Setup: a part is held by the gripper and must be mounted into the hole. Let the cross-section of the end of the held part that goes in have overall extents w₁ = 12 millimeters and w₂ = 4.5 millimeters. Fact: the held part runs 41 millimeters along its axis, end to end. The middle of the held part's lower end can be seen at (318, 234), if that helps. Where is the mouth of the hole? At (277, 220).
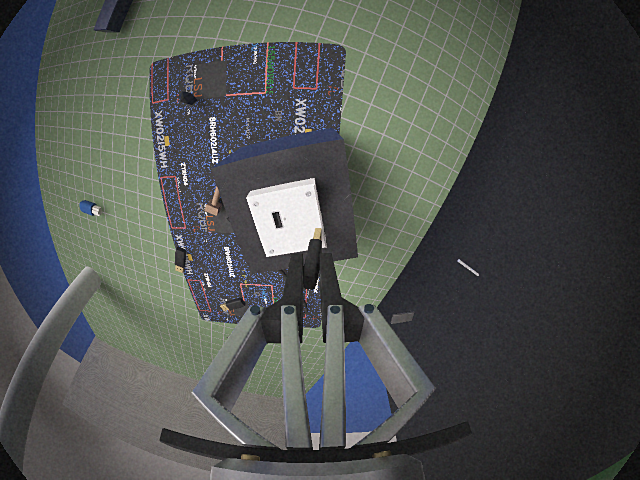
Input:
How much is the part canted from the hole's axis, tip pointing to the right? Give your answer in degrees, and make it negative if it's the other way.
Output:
8.2
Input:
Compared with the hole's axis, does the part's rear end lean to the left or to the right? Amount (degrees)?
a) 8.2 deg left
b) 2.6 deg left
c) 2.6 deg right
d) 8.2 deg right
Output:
a
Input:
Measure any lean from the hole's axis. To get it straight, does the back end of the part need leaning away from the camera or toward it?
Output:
Toward the camera
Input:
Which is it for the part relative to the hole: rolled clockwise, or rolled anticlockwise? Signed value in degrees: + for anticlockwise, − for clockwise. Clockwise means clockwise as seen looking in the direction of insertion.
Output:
-10.3
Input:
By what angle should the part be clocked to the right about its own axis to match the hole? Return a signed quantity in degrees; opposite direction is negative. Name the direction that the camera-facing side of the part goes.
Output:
-10.3
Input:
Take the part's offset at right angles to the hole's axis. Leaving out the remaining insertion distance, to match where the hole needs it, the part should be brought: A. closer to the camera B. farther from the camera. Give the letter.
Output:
A
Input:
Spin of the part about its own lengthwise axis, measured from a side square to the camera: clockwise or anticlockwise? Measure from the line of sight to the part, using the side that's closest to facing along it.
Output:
anticlockwise
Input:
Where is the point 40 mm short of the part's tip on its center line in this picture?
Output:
(309, 281)
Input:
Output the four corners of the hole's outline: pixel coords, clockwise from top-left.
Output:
(271, 212), (278, 211), (283, 227), (276, 228)
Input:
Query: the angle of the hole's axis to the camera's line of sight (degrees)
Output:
28.4 deg
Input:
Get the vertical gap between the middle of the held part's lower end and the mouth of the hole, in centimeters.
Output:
0.4 cm
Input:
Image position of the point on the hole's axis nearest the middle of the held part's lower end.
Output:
(276, 222)
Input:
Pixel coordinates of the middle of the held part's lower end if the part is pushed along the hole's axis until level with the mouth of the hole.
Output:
(318, 231)
